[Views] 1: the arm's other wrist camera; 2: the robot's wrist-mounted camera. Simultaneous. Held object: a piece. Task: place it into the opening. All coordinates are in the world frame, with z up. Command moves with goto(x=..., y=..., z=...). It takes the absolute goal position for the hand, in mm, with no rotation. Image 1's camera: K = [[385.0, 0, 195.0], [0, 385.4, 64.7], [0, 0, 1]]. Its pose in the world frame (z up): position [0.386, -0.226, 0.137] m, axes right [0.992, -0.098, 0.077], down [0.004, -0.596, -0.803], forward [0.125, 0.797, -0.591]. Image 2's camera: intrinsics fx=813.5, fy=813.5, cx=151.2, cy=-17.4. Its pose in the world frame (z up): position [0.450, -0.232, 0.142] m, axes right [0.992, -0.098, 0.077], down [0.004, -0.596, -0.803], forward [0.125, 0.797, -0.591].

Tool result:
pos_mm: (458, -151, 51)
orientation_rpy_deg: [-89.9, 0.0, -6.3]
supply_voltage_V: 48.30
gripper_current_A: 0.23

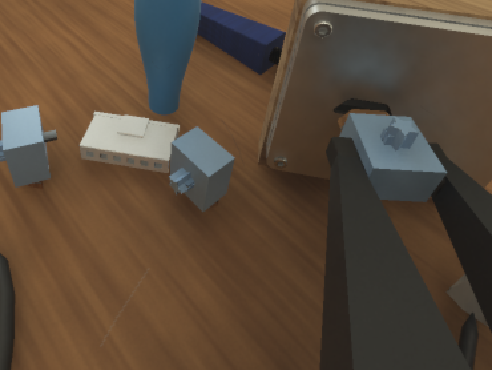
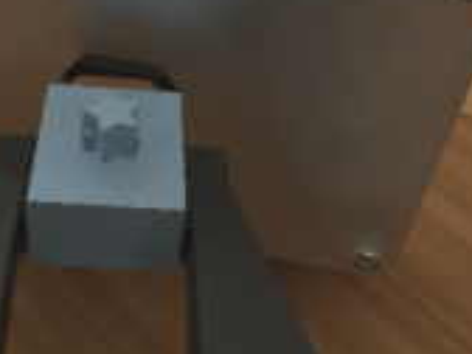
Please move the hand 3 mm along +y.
goto(x=458, y=-148, z=51)

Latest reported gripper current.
0.23 A
